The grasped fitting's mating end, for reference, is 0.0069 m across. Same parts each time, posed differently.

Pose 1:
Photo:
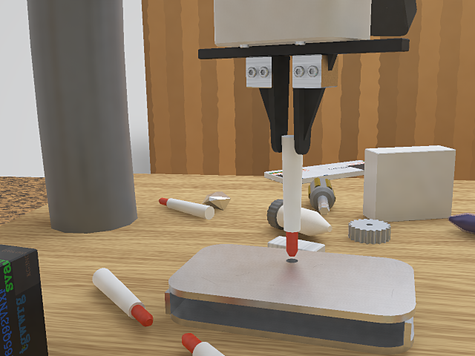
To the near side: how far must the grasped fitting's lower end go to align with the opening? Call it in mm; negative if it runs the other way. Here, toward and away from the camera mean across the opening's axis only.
0.0
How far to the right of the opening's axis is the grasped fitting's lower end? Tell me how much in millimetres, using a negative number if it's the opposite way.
0.0
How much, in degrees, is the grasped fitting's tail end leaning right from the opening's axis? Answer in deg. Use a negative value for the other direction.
0

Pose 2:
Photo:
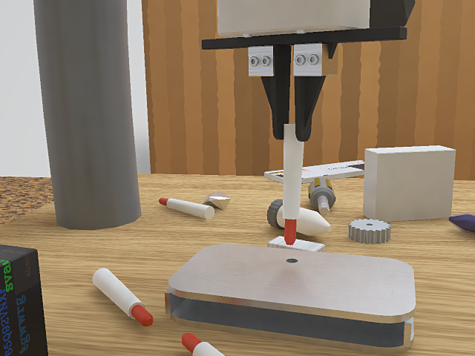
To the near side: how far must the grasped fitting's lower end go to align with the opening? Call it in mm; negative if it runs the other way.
1.6
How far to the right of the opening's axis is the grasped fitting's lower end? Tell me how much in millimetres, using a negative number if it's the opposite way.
-1.3
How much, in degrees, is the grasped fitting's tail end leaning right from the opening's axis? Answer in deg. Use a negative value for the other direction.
2

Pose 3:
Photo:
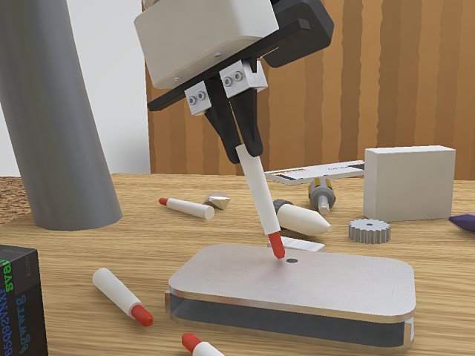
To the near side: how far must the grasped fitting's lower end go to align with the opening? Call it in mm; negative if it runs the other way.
0.1
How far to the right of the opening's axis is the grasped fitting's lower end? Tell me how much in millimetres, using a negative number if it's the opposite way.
-6.4
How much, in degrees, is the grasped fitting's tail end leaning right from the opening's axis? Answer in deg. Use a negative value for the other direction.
-18

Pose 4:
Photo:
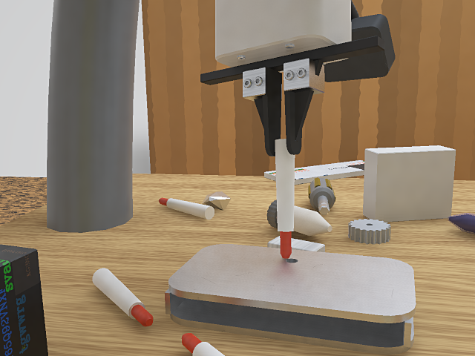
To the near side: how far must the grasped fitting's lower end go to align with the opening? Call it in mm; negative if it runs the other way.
2.4
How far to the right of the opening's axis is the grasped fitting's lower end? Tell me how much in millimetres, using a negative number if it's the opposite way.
-3.7
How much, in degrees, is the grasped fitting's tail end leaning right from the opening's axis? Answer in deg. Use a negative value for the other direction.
-1
